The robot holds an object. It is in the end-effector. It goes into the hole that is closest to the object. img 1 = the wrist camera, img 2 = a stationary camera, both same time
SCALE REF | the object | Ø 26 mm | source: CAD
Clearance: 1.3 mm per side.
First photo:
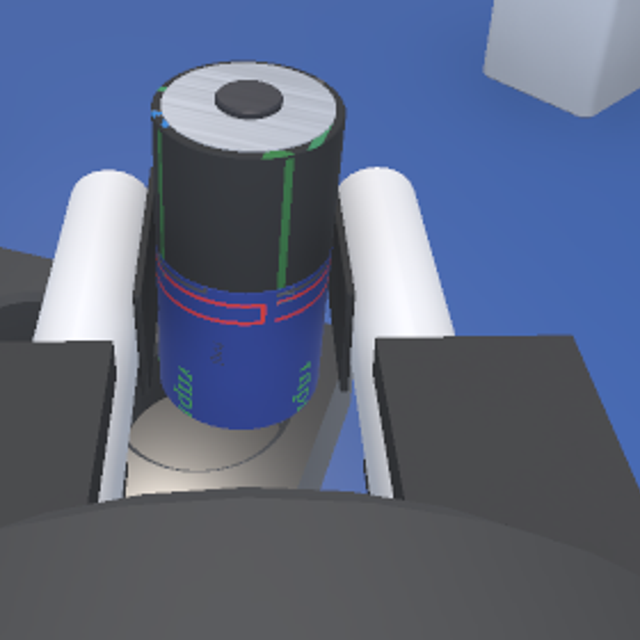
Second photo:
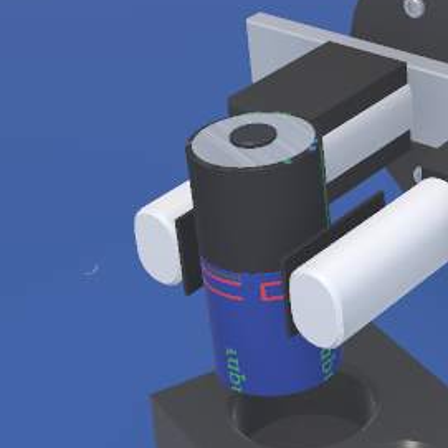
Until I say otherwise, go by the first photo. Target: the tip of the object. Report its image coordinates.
(239, 369)
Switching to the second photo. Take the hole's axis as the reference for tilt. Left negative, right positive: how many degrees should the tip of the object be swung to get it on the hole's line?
-1.6°
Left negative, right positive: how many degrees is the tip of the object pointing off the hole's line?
1.6°
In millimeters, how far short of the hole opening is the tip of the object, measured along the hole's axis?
7.1 mm
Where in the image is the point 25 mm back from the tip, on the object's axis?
(267, 253)
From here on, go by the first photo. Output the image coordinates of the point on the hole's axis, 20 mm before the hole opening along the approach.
(197, 308)
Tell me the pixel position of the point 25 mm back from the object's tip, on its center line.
(243, 250)
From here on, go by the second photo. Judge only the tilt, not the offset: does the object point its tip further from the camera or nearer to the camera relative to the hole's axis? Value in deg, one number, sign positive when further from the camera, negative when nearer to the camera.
-1.4
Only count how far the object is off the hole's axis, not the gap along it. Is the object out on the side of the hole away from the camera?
Yes
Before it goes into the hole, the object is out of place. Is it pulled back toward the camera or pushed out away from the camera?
Pushed out
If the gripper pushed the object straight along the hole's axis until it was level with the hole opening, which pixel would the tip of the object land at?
(282, 389)
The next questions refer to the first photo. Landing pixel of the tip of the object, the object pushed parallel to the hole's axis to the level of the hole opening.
(239, 399)
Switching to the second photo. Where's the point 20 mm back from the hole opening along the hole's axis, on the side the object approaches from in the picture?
(296, 318)
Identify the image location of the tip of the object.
(279, 361)
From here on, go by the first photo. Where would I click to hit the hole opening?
(201, 396)
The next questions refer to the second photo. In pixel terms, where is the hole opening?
(303, 402)
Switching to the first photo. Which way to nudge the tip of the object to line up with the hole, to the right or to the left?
Left
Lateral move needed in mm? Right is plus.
-6.4 mm
